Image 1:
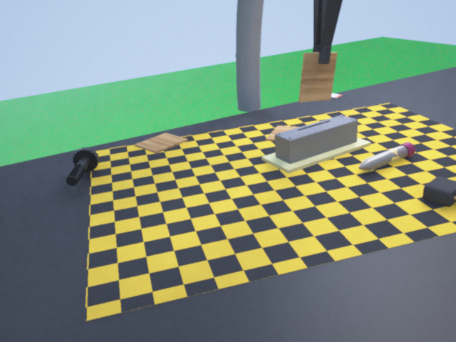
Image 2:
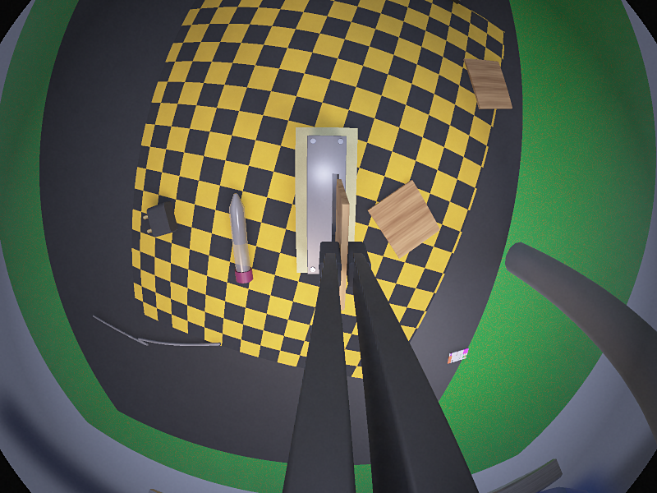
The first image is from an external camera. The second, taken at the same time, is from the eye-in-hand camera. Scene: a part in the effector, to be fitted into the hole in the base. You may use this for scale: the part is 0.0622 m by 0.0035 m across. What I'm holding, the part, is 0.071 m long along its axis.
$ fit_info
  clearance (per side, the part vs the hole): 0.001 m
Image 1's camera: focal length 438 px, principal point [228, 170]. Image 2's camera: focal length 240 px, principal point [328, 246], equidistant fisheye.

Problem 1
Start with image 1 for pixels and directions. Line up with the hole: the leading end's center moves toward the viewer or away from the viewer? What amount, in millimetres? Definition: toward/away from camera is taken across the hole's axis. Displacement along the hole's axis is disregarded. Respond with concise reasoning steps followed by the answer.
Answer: Leading end at [315, 100], hole at [314, 125]
Gap along the axis ≈ 38.0 mm
Pushed straight in, it lands at [314, 124]
Its miss has a component of 0.4 px away from the viewer
Scale that way ≈ 0.21 px/mm
Offset = 0.4 / 0.21 = 1.9 mm
=> toward, 1.9 mm
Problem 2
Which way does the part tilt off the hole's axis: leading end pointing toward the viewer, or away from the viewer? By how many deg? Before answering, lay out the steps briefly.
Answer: If it were straight, the part would be seen about 74° from end-on
It's seen about 79° from end-on
Its rear end leans 79 - 74 = 5° away from the viewer, so its leading end points toward the viewer
=> toward, 5 degrees
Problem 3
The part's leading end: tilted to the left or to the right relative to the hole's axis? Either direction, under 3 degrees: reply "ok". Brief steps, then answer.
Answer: Leading end at [315, 100]
50 mm back along its center line: [319, 67]
If it were straight, that would be at [315, 67]
The difference has a component of 4.0 px to the right
At about 0.7 px/mm, that's 4.0 / 0.7 = 5.7 mm
Its rear end leans asin(5.7 / 50) = 7° that way, so its leading end points to the left
=> left
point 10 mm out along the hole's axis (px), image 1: [314, 119]
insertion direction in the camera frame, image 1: [0.08, 0.91, 0.41]
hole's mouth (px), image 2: [335, 208]
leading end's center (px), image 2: [338, 218]
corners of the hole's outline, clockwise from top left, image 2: [332, 174], [338, 174], [337, 241], [331, 241]
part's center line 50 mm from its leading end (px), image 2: [341, 246]
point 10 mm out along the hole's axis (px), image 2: [335, 210]
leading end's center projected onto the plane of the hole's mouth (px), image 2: [335, 211]
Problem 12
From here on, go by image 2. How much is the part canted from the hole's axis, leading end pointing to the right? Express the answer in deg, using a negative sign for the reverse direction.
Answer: 1
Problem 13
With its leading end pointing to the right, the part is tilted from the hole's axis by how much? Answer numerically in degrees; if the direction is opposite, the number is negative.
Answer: 1
